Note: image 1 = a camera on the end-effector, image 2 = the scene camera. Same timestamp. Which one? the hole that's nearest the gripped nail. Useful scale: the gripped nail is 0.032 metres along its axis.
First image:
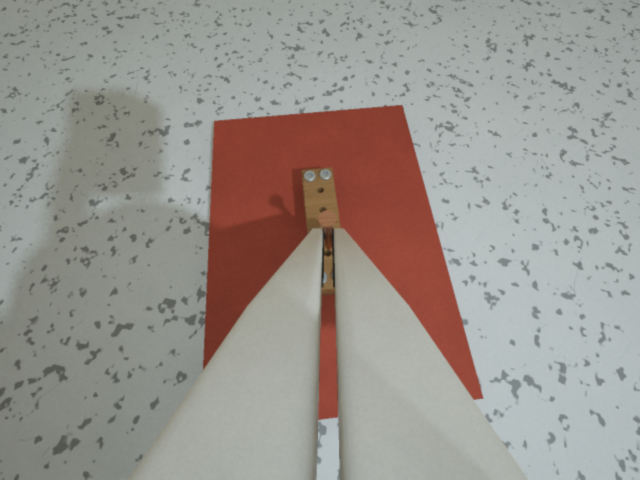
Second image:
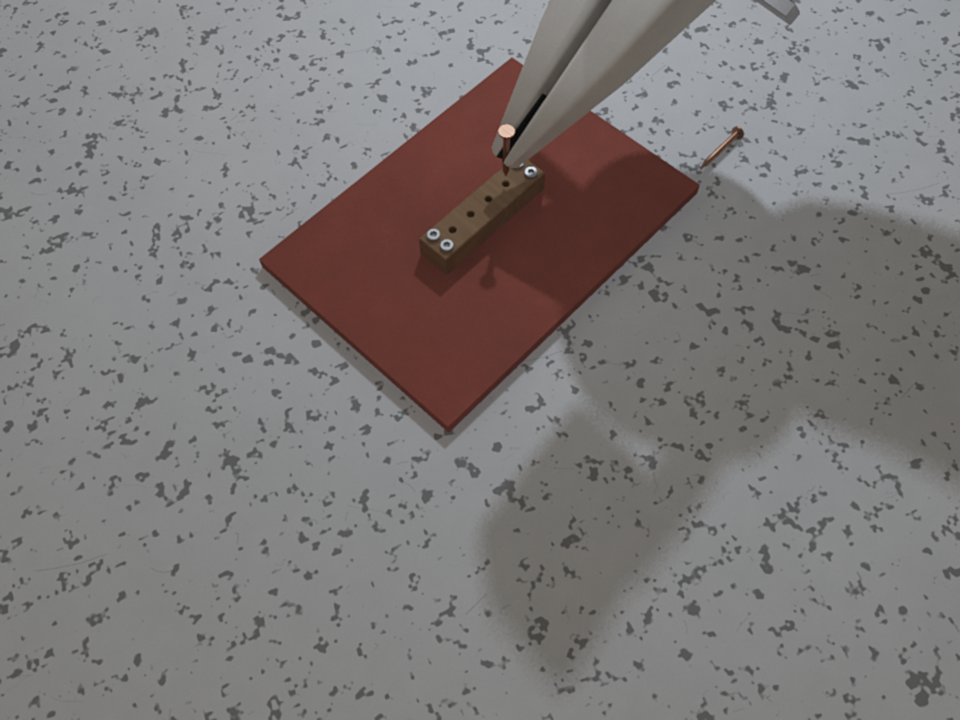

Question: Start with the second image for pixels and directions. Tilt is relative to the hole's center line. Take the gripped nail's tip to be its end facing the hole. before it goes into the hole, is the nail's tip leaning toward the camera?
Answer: no

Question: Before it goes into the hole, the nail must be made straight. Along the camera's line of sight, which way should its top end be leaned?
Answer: Away from the camera

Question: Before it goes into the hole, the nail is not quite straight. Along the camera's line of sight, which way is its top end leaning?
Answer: Toward the camera
